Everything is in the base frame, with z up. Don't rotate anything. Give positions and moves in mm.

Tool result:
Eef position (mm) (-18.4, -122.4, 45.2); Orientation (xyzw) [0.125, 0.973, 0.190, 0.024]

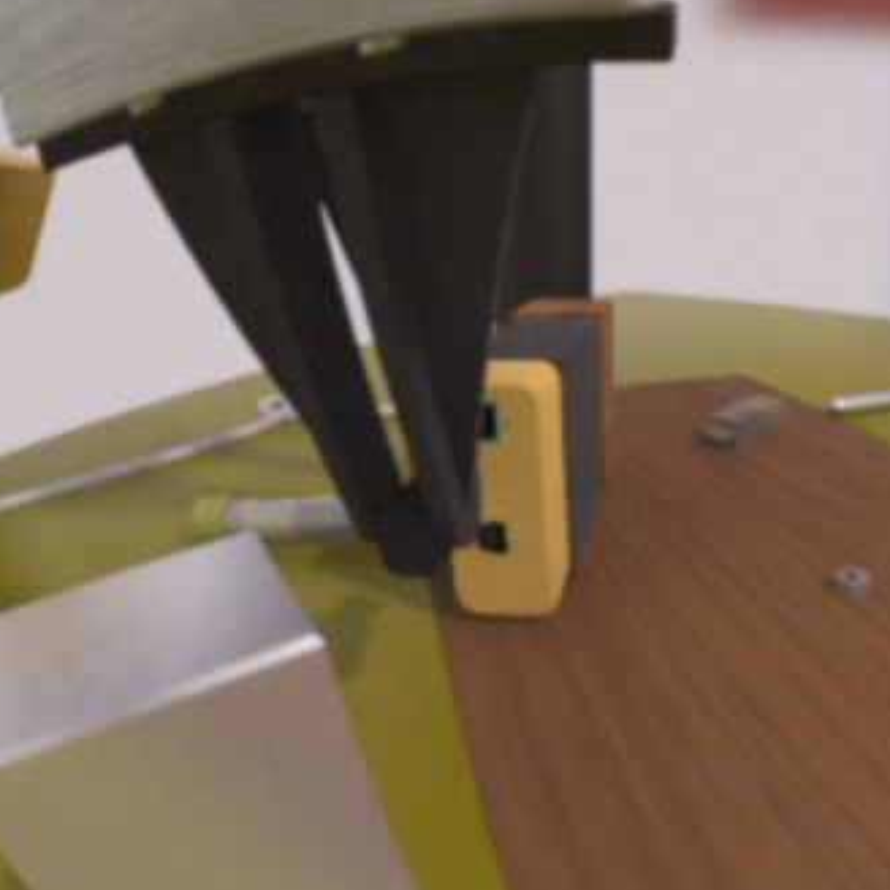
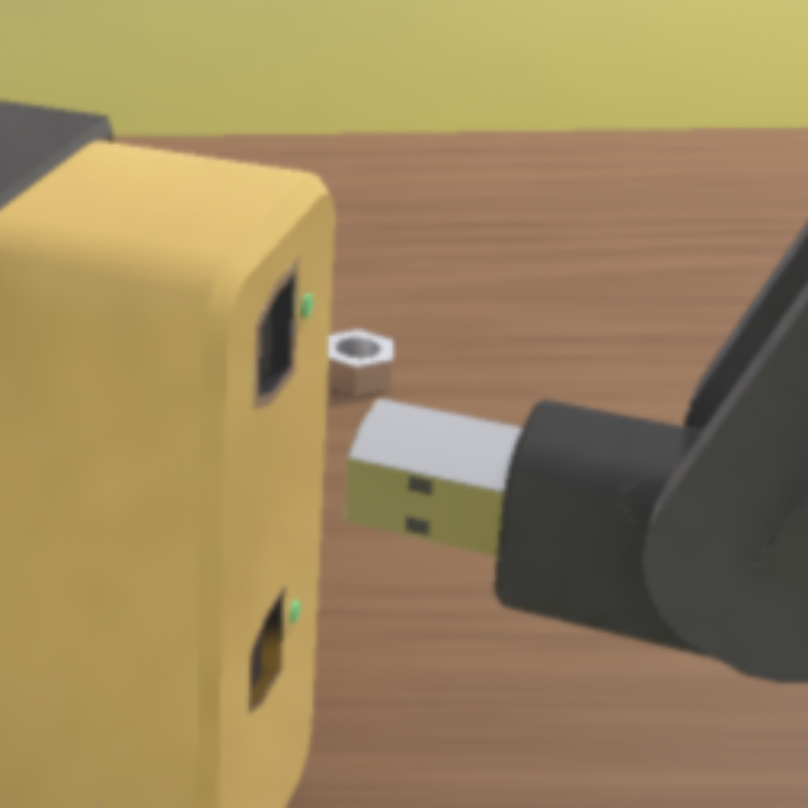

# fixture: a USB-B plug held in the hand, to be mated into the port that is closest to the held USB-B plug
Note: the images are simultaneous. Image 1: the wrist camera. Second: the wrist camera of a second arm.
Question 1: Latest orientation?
[0.125, 0.973, 0.190, 0.024]
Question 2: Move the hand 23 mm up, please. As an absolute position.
(-18.4, -122.4, 68.2)
